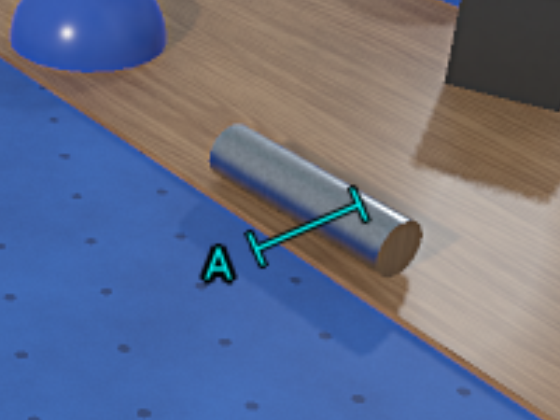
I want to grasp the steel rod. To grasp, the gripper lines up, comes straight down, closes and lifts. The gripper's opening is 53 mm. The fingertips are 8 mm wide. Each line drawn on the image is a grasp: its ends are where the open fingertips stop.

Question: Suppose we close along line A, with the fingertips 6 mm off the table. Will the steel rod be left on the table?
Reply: No.
